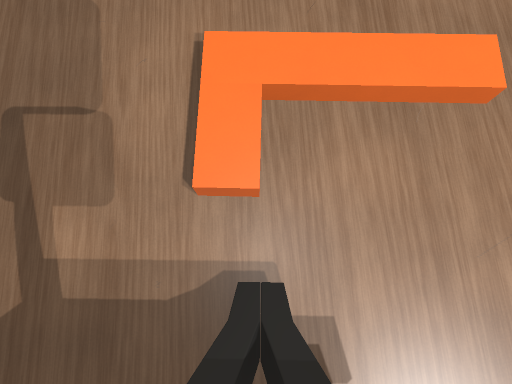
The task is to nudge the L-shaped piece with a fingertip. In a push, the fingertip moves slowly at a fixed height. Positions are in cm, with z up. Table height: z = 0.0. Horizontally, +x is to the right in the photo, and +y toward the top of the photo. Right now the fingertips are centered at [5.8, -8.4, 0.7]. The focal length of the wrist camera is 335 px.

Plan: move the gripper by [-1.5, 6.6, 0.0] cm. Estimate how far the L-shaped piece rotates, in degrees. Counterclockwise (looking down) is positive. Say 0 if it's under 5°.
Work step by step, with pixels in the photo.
The push goes from [260, 302] to [225, 144].
In the photo, it goes mostly up.
The center of mass is at [317, 85].
The push's line passes left of the center of mass.
Pushing up, left of the center of mass, turns it clockwise.
Answer: -15
